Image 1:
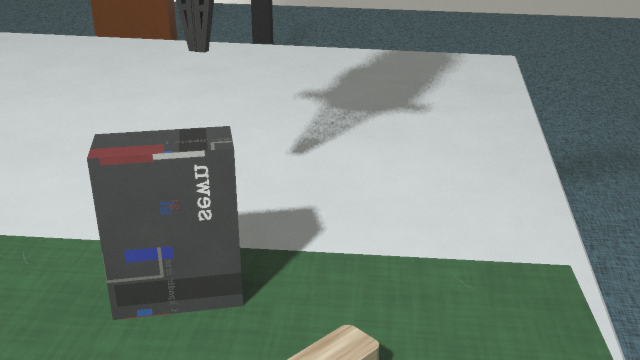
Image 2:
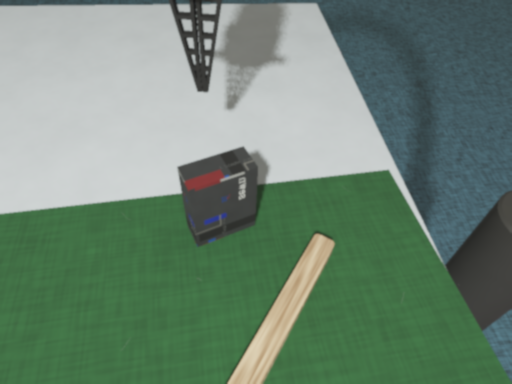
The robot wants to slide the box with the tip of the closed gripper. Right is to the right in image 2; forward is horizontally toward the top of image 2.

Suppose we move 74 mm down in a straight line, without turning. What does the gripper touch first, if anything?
Nothing
